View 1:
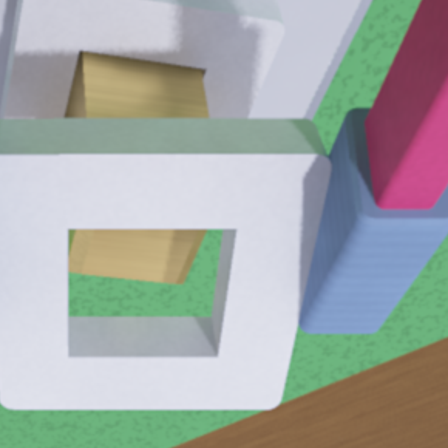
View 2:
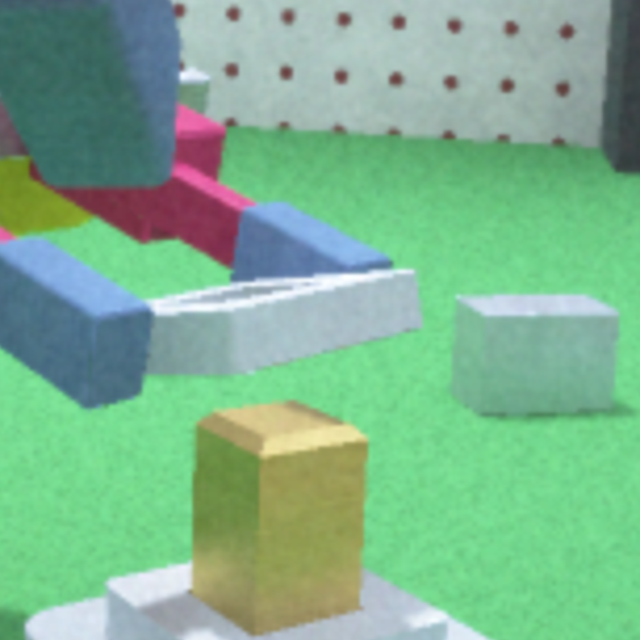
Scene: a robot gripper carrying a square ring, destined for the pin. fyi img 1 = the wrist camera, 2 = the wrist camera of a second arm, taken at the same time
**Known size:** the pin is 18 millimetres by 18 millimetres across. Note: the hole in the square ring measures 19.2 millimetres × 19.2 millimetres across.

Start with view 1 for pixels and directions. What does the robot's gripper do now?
Tilt the square ring's rear end 12.5° away from the camera, pivoting on its leading end. Turn it 11.0° clockwise, as seen from its rear end. Shift the square ring 6.7 mm away from the camera. Then push it straight on.
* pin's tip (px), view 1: (141,245)
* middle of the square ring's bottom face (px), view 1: (143,256)
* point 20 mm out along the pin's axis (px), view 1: (153,361)
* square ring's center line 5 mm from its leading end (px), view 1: (145,279)
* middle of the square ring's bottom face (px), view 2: (247,352)
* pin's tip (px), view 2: (281,417)
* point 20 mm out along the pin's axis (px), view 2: (286,279)
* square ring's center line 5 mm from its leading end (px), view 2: (242,318)
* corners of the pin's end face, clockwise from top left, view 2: (213,411), (295,399), (349,423), (265,437)
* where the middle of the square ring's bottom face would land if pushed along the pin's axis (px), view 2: (245,408)
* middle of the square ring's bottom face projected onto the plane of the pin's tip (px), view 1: (138,209)
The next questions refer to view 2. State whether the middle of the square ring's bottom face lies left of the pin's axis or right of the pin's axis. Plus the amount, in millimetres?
5.1 mm left
